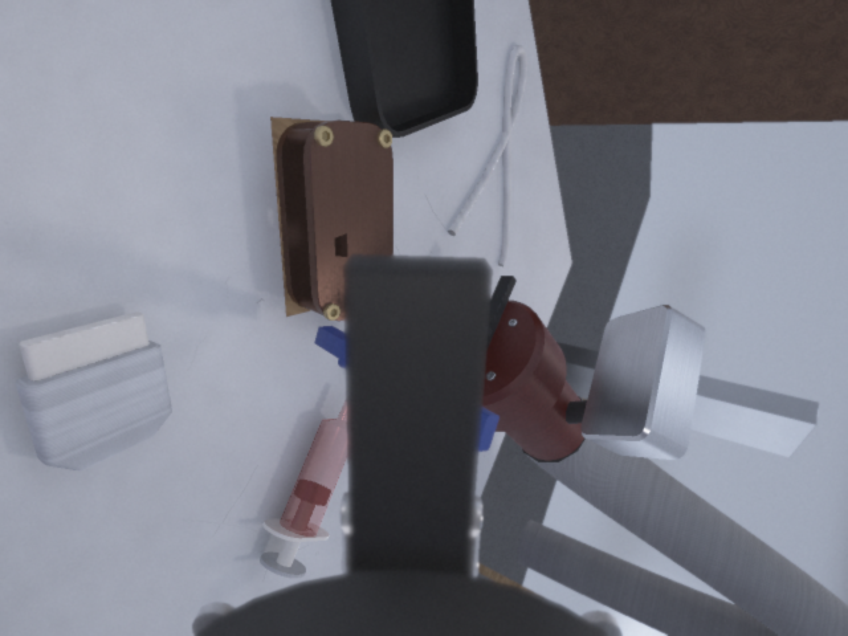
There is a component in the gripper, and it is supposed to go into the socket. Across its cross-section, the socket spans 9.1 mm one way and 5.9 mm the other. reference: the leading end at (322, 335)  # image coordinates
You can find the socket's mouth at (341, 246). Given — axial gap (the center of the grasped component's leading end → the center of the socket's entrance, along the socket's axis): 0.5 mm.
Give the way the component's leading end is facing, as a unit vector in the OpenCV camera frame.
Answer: [-0.66, -0.26, 0.70]
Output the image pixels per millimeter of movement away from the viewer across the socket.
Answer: 2.2
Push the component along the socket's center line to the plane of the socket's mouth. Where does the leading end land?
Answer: (321, 335)
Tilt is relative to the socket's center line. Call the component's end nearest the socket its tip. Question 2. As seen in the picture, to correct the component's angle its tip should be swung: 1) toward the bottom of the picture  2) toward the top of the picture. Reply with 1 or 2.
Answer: 1
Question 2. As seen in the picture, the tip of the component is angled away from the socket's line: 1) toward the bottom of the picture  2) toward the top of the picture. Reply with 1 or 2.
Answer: 2
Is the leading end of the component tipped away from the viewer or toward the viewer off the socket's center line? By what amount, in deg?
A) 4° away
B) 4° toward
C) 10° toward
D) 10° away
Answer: A
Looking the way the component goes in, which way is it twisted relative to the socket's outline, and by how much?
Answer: Clockwise, 20°
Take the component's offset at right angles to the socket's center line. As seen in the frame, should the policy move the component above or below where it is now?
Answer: Above
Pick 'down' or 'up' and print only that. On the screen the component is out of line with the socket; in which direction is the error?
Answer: down
